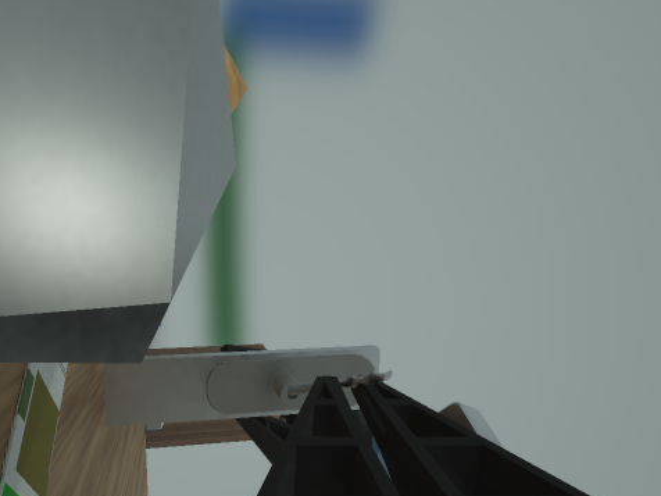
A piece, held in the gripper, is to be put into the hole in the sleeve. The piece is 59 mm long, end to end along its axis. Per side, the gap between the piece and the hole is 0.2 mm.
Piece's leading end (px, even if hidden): (291, 390)
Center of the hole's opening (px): (292, 394)
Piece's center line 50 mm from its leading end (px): (367, 378)
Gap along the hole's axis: 6.9 mm
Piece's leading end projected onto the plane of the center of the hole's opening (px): (287, 385)
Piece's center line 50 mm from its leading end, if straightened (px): (335, 441)
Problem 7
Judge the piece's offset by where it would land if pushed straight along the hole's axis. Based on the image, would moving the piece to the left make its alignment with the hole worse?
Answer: Yes
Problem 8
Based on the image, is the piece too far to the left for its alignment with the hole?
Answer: Yes
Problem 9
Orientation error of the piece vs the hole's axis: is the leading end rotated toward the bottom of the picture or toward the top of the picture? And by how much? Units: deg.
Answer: Down, 20°
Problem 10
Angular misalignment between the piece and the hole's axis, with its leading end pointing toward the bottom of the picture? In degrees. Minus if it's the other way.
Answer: 20
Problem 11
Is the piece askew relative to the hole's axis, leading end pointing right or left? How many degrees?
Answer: Left, 14°
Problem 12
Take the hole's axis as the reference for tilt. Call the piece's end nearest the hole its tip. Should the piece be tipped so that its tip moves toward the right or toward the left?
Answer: Its tip should move toward the right.
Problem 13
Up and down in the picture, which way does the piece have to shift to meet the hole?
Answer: Down
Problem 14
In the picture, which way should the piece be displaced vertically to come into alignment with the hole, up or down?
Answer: Down
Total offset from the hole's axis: 4.8 mm
